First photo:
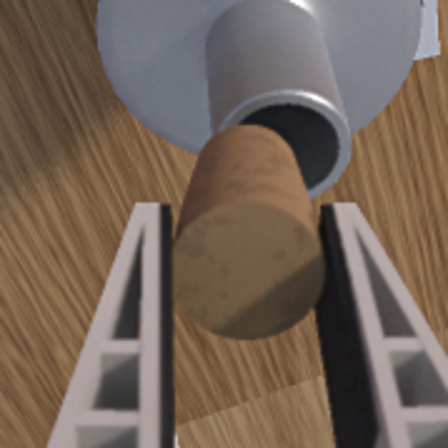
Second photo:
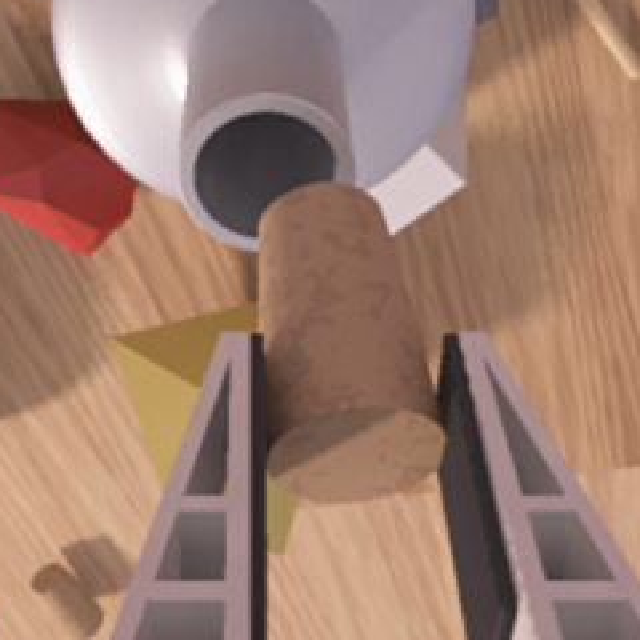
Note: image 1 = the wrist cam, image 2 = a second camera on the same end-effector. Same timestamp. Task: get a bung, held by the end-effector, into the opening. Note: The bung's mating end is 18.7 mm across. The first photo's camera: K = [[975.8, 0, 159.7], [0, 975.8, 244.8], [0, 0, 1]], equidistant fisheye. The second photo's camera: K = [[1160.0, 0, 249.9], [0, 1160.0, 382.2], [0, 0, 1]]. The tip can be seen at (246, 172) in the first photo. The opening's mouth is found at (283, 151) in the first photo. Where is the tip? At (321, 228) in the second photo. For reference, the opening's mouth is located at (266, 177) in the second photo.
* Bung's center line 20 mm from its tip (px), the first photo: (246, 225)
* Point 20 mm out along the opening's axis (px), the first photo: (296, 227)
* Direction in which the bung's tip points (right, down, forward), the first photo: [0.08, -0.44, 0.89]
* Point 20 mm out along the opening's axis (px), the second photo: (267, 264)
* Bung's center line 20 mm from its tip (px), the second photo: (340, 354)
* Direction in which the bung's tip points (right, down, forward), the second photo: [-0.08, -0.81, 0.58]
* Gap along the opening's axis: 8.9 mm
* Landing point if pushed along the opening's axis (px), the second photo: (318, 191)
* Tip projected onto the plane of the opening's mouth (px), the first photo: (242, 141)
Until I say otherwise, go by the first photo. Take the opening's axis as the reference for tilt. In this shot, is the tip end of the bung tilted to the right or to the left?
It's tilted to the right.
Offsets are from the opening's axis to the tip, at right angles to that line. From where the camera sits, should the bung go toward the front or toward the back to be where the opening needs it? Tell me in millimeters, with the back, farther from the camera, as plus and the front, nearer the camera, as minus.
+3.4 mm
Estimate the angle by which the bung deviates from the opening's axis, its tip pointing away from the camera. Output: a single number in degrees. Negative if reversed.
15
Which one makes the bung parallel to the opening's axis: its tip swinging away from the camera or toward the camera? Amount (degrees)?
Toward, 15 deg
